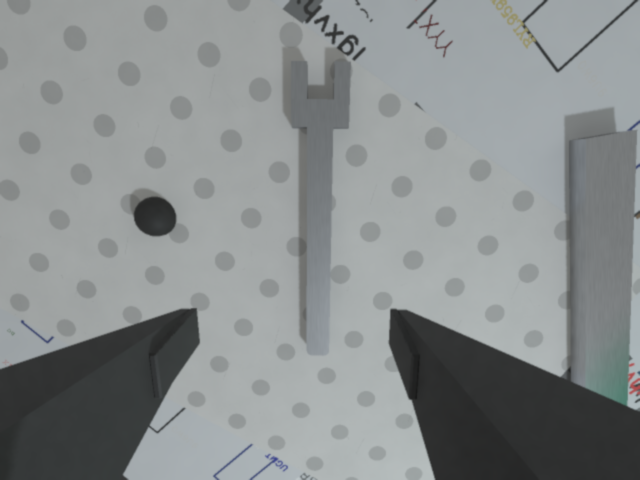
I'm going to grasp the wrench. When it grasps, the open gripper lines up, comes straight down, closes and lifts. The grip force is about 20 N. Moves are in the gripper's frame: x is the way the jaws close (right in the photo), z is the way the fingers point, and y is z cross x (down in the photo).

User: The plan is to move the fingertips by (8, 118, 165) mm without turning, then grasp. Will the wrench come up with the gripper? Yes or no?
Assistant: No
